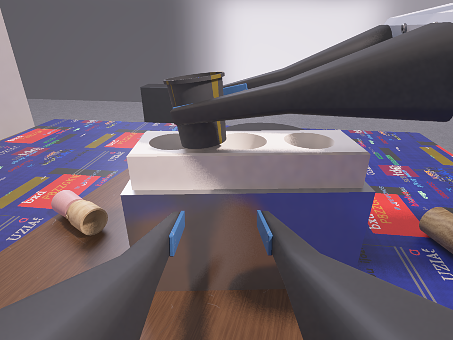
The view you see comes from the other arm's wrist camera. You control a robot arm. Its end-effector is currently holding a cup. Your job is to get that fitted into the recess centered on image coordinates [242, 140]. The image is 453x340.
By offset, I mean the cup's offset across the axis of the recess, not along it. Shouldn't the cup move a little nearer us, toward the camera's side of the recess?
No
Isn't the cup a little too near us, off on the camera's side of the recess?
Yes
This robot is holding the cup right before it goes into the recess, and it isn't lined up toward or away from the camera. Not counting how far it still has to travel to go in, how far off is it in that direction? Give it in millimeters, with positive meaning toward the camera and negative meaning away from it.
+7.5 mm
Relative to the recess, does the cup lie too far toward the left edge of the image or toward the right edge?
It lies too far toward the left edge.
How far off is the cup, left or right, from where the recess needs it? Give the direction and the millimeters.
24.5 mm left
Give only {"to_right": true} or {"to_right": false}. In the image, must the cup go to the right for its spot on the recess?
{"to_right": true}
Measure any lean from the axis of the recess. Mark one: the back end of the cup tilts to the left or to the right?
left
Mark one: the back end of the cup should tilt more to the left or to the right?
right
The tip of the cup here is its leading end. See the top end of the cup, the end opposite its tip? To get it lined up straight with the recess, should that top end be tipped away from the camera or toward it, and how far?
Toward the camera, 3 degrees.
